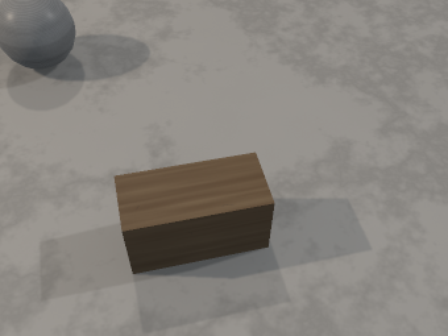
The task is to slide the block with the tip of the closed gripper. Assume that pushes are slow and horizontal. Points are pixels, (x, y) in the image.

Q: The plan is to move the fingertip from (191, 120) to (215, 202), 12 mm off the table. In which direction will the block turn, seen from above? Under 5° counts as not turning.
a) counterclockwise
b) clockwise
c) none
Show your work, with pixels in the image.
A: In the image, it goes mostly down.
The center of mass is at (194, 213).
The push's line passes right of the center of mass.
Pushing down, right of the center of mass, turns it clockwise.
Answer: b
